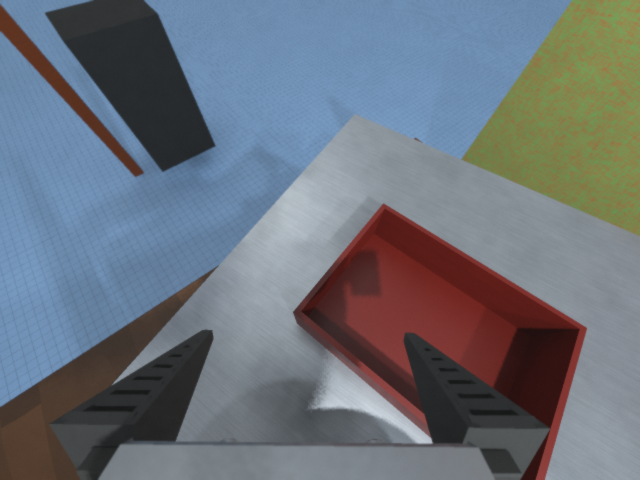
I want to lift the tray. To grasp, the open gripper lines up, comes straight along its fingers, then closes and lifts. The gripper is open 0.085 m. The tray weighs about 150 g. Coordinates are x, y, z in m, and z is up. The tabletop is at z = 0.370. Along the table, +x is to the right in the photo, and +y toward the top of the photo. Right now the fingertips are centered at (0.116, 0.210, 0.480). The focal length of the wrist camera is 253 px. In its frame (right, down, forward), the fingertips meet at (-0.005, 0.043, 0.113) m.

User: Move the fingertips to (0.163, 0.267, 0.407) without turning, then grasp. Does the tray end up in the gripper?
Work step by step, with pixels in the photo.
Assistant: Open fingertips: (316, 270) and (421, 272)
Their height above the table: 0.037 m
Way in: a finger hits the tray at (314, 286).
Answer: No
